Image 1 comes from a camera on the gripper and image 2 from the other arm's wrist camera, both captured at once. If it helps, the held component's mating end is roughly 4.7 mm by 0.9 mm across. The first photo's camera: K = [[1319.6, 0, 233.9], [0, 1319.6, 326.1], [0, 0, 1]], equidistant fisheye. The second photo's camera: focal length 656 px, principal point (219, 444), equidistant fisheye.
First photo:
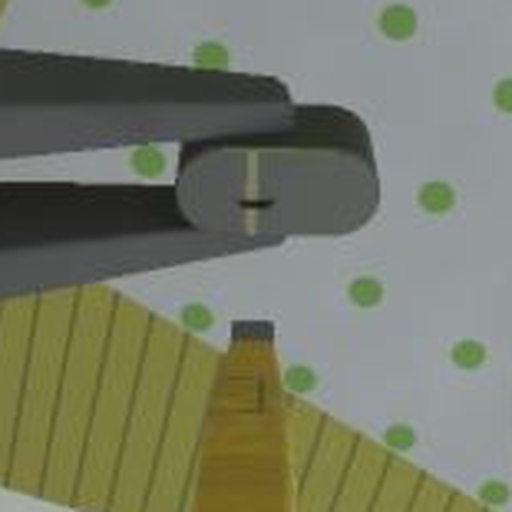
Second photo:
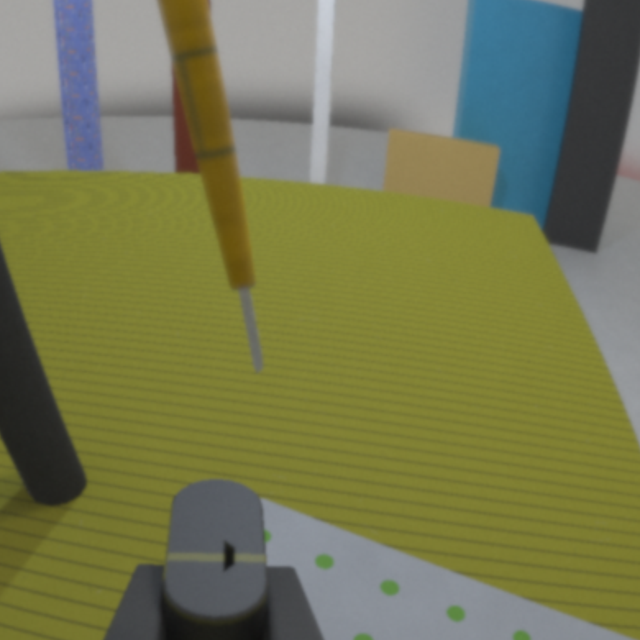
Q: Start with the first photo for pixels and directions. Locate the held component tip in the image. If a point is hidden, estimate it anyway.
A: (253, 322)
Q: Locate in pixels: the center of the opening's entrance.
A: (254, 204)
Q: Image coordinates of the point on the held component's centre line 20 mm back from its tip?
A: (249, 387)
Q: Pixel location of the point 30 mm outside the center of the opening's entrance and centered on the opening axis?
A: (254, 325)
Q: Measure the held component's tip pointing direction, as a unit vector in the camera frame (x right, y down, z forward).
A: [0.03, -0.32, 0.95]
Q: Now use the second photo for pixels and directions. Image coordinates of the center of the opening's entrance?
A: (229, 555)
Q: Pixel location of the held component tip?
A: (259, 365)
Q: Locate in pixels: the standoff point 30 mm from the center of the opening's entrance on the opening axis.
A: (237, 322)
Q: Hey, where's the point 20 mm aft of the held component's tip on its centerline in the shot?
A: (219, 167)
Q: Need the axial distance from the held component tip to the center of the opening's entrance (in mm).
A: 25.5
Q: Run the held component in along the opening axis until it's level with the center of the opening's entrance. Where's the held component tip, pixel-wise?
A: (248, 556)
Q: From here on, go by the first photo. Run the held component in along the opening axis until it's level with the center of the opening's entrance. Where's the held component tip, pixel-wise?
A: (253, 220)
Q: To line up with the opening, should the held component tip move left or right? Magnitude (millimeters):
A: 0.2 mm right
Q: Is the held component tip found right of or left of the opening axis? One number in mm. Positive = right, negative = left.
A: -0.2
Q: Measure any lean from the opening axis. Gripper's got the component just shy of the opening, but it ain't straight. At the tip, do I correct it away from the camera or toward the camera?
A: Toward
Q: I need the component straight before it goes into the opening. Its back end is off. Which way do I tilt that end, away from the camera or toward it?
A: Away from the camera.
